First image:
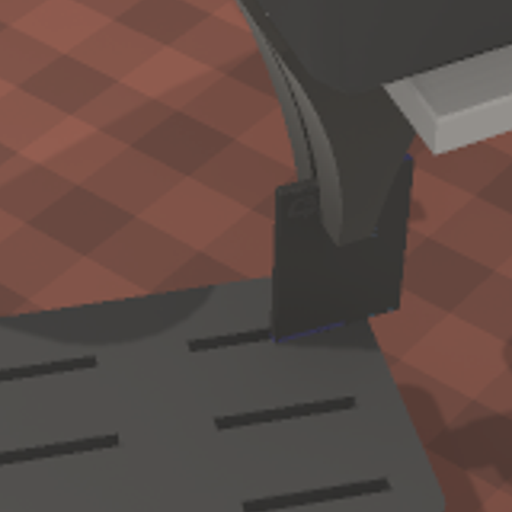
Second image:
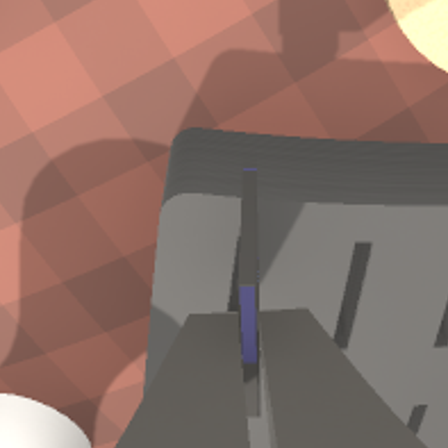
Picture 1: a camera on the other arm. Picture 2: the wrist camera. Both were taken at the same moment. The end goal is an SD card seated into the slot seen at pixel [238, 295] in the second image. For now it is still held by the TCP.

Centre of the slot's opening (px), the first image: (257, 335)
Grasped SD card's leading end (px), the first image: (335, 323)
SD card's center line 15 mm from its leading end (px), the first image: (339, 255)
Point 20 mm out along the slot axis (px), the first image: (263, 247)
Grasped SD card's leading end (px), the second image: (251, 230)
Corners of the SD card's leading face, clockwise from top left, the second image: (242, 167), (256, 167), (259, 287), (246, 287)
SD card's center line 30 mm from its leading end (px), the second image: (249, 347)
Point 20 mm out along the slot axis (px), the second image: (242, 370)
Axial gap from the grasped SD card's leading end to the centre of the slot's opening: 0.2 mm
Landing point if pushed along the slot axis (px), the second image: (251, 229)
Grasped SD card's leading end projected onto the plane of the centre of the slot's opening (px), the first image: (334, 324)
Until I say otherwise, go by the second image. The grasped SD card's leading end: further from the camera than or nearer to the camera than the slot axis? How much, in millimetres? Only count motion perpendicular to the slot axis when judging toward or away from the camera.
Nearer, 13.7 mm
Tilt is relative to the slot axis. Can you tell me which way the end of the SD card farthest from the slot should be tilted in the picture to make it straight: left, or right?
Right
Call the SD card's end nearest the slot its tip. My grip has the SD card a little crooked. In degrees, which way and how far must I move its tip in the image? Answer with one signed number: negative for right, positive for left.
3°
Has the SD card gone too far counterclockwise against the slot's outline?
Yes
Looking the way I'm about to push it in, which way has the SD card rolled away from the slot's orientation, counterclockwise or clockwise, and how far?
Counterclockwise, 8°.
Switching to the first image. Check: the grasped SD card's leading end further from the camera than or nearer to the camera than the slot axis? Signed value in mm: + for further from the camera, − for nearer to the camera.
+4.1
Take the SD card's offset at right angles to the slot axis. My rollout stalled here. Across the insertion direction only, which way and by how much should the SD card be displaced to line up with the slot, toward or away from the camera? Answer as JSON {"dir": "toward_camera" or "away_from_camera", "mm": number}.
{"dir": "toward_camera", "mm": 4.1}
